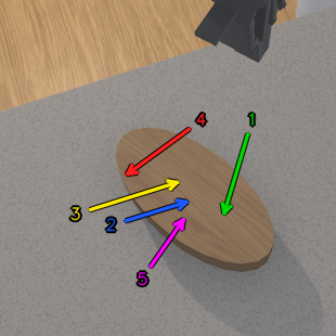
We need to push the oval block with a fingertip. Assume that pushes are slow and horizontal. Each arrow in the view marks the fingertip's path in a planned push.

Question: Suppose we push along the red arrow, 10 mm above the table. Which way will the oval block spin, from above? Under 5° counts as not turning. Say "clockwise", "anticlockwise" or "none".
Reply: anticlockwise
